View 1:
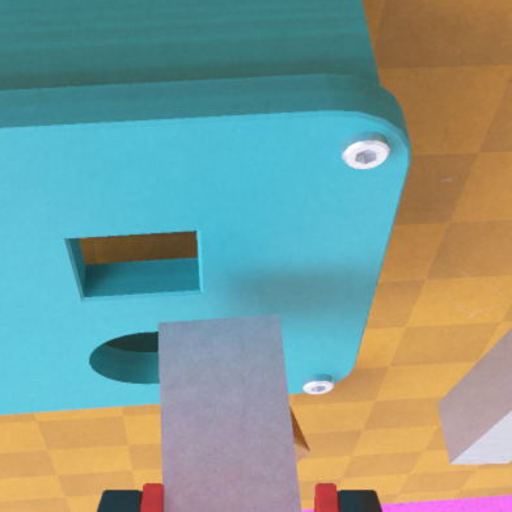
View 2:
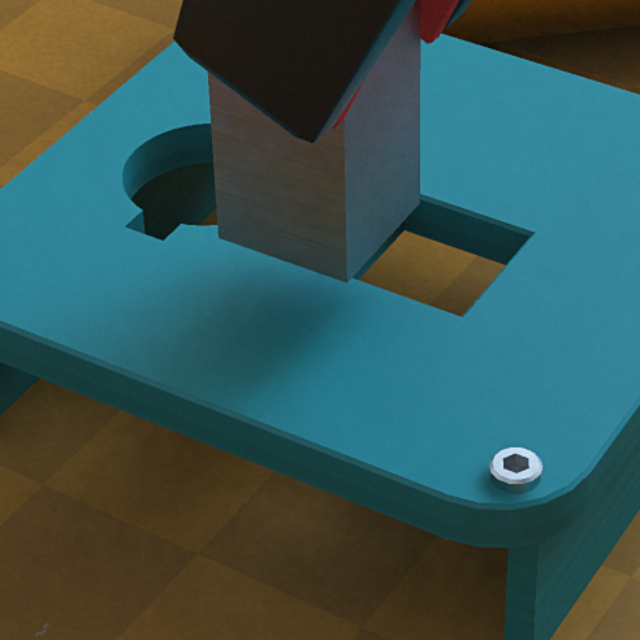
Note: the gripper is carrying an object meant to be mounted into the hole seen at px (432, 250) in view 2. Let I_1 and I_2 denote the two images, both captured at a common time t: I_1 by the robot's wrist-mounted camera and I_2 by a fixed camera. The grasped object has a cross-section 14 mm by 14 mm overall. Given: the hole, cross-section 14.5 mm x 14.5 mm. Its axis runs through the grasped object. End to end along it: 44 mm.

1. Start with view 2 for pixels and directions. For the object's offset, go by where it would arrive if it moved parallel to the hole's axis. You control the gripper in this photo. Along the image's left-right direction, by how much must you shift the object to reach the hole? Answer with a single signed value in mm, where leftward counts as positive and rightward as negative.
-11 mm
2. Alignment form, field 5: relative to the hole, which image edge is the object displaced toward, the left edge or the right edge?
Left edge
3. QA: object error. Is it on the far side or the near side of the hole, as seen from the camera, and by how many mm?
Near side, 4 mm
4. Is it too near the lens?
Yes
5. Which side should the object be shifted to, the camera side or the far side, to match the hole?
The far side, 4 mm.
